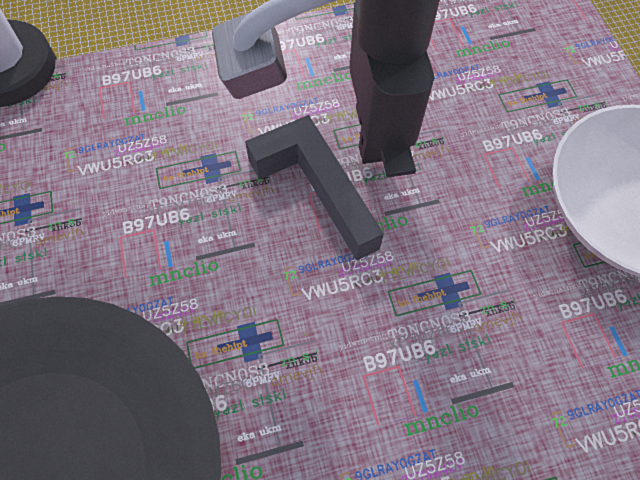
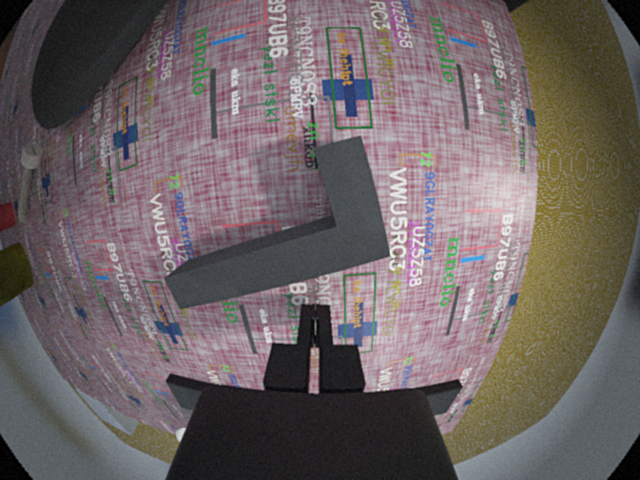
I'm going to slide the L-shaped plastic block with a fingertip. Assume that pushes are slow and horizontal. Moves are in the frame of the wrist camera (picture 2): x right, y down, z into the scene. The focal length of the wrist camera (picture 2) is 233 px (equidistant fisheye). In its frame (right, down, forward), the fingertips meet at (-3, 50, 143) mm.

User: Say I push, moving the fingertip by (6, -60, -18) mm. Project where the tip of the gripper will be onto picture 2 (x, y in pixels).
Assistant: (325, 221)

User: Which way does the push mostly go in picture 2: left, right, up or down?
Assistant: up

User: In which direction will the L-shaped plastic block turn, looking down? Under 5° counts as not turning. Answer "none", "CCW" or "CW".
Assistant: CCW

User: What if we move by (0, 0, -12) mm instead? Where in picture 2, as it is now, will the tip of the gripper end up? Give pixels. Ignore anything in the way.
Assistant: (315, 324)

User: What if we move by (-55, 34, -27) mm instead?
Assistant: (225, 377)
